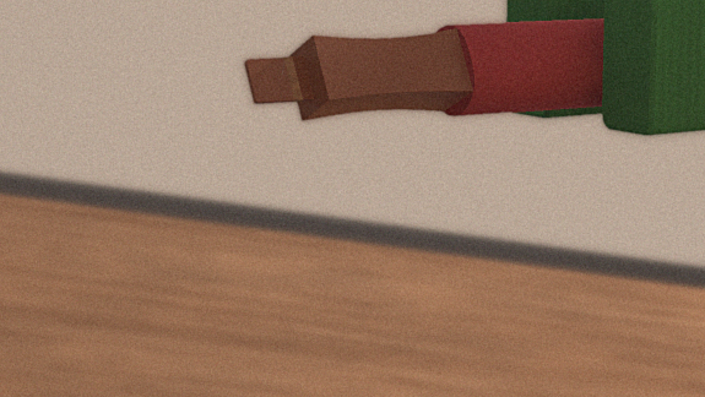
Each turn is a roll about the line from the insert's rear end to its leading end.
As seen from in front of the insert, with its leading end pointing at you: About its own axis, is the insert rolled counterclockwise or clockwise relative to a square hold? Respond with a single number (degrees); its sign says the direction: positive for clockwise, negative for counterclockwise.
-27
